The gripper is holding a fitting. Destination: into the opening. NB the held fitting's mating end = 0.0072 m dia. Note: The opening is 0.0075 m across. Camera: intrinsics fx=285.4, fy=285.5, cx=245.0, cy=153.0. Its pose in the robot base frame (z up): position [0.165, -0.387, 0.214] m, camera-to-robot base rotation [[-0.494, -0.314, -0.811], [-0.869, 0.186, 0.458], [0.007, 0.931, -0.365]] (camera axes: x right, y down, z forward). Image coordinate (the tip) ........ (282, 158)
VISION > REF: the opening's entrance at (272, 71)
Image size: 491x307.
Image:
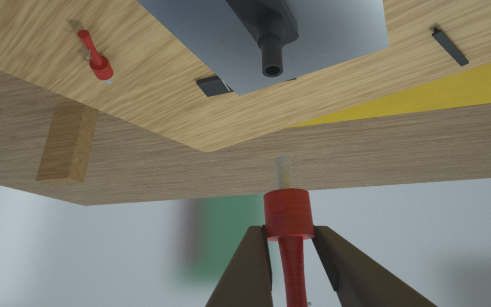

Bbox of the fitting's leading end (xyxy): [275, 155, 288, 160]
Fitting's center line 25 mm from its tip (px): (287, 213)
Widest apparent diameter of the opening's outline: 15 px
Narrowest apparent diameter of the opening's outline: 9 px
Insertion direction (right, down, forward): [-0.01, -0.93, 0.36]
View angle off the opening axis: 53 degrees
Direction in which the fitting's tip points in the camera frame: [-0.04, -0.91, 0.42]
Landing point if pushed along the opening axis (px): (277, 73)
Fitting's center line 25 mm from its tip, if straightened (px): (285, 213)
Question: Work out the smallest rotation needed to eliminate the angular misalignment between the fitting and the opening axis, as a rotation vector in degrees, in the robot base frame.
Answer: [-3, -2, 0]
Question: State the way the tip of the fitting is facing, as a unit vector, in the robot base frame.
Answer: [-0.03, 0.06, -1.00]
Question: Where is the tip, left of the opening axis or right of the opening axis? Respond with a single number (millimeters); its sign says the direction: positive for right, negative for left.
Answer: 2
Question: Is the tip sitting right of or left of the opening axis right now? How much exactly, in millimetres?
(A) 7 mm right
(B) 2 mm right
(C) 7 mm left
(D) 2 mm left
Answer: B
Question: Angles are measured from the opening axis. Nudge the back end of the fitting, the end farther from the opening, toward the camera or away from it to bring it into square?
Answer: Away from it
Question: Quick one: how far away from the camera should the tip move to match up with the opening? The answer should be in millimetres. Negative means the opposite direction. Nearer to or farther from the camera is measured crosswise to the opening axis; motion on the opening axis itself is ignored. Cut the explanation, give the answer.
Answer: -2
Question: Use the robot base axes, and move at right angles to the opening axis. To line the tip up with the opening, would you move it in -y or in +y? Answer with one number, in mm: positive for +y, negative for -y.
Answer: 1
